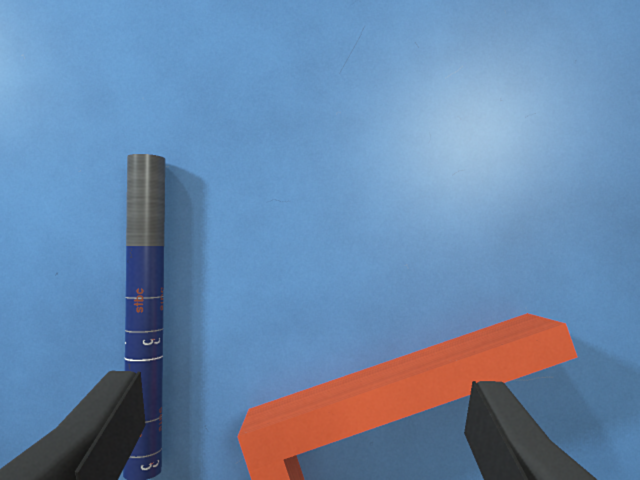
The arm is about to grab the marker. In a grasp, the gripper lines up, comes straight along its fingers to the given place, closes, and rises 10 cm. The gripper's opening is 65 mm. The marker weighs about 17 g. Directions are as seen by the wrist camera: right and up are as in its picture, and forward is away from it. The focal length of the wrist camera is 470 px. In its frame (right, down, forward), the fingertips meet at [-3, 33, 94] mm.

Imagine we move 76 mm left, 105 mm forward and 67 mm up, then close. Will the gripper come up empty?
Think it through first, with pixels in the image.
Open fingertips: [55, 155] and [210, 160]
Their height above the table: 22 mm
Way in: clear.
Between the pads: nothing. They close 4 mm short of it.
Answer: Yes

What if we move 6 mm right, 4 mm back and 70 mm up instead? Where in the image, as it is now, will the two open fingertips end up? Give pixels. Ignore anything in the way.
[164, 39] and [504, 52]

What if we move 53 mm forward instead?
[207, 341] and [414, 347]
